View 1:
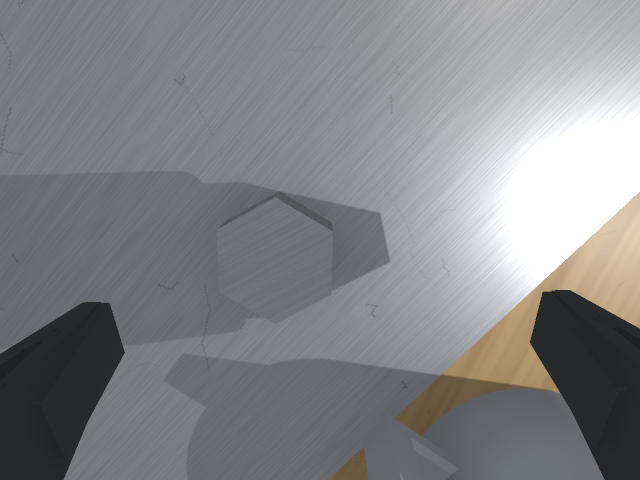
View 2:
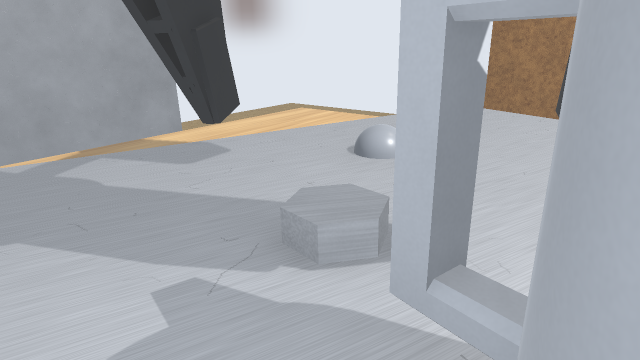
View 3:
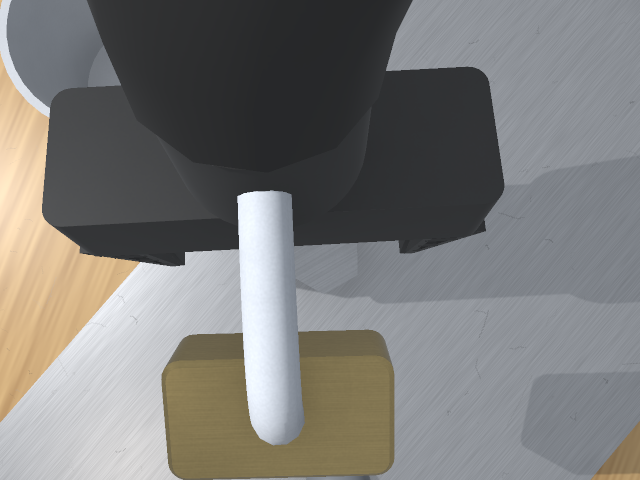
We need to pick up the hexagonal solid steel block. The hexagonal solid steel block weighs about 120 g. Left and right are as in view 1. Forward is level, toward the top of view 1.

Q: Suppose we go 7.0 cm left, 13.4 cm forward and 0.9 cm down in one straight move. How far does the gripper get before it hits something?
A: All the way
